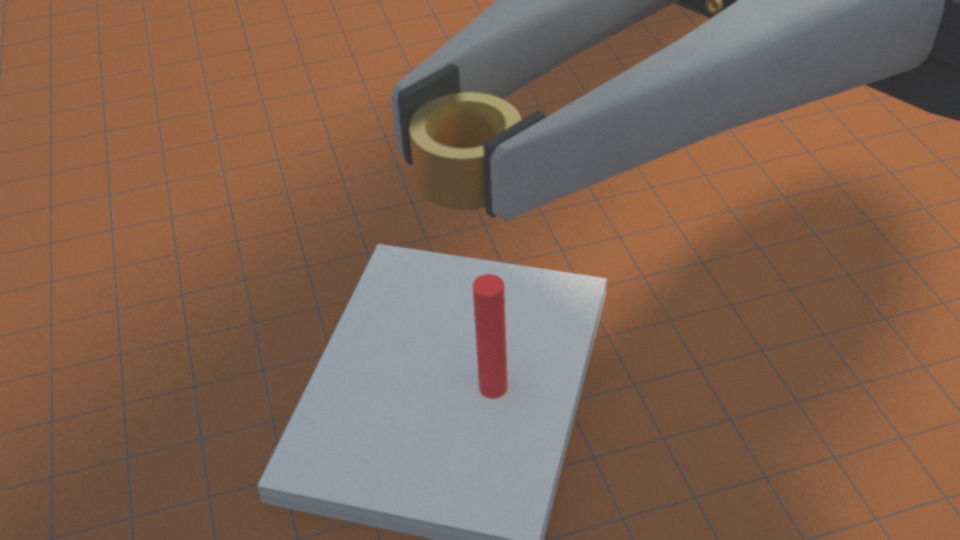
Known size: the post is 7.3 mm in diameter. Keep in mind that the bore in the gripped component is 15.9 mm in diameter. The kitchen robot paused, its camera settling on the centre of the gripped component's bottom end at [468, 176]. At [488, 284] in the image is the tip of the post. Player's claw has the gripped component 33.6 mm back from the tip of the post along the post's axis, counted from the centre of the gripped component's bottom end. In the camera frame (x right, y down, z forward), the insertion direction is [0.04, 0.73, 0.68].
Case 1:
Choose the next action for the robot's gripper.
It's lined up and straight, so slide it straight on.
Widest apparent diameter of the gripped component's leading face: 107 px
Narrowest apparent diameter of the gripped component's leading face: 66 px
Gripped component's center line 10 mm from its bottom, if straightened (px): [466, 136]
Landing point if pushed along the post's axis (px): [475, 293]
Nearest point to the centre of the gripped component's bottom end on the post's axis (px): [482, 167]
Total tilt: 0 deg
